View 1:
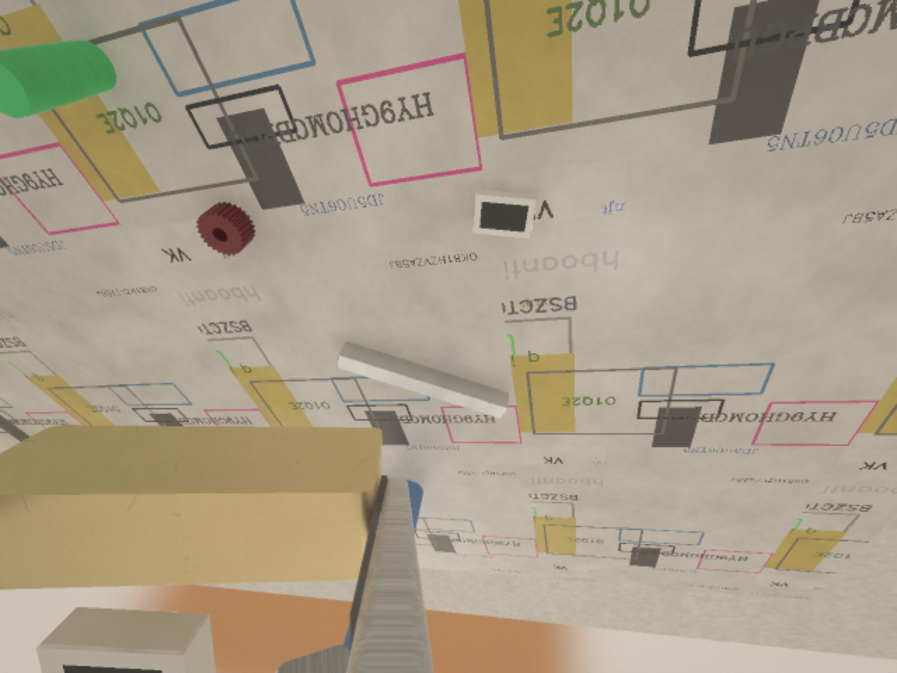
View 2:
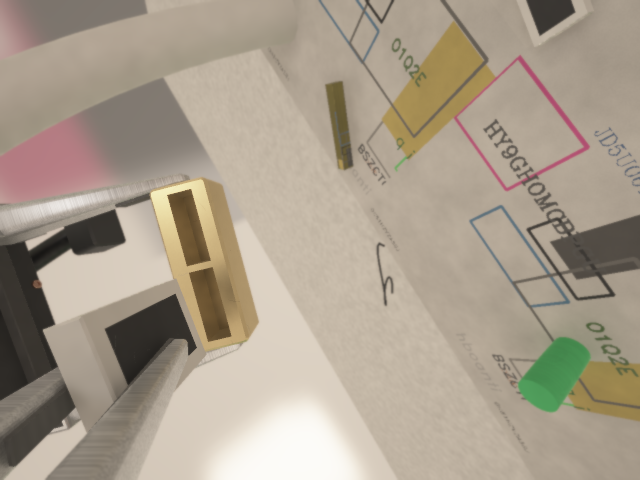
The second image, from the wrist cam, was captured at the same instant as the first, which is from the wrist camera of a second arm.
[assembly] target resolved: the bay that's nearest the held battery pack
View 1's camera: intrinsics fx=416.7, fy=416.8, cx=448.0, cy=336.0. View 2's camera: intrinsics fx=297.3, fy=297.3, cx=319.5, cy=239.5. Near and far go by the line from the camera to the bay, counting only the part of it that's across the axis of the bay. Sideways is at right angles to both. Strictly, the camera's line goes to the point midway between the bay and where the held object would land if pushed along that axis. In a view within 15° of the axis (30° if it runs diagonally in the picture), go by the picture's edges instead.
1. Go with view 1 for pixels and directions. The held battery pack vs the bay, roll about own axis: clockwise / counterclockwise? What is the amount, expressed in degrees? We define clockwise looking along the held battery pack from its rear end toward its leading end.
Counterclockwise, 6°
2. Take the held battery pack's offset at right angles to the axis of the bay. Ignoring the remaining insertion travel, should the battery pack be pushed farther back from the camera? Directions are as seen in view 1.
Yes.
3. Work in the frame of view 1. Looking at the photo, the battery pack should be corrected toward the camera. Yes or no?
No
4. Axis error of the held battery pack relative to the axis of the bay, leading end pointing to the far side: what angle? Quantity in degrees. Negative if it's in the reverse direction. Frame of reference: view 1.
0
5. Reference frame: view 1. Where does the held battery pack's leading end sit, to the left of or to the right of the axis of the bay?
Left
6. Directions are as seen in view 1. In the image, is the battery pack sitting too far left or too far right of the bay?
Left
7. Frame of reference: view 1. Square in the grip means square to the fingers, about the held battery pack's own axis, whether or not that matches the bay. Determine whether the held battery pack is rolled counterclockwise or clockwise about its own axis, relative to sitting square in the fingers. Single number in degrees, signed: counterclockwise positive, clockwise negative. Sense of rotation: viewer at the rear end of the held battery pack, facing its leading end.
21
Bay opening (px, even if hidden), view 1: (123, 540)
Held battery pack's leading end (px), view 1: (126, 628)
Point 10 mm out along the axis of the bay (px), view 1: (129, 577)
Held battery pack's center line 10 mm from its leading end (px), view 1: (132, 661)
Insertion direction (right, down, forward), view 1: [0.05, -0.97, -0.25]
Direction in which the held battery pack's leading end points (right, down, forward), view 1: [0.05, -0.97, -0.25]
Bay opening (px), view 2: (210, 304)
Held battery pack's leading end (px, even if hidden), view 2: (180, 320)
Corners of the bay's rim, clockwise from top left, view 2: (188, 272), (212, 266), (231, 336), (208, 342)
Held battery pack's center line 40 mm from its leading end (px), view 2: (104, 374)
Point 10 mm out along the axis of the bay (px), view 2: (201, 311)
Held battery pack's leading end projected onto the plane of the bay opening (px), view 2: (201, 305)
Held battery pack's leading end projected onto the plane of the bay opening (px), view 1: (113, 554)
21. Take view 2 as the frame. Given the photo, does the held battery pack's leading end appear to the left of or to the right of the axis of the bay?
Left
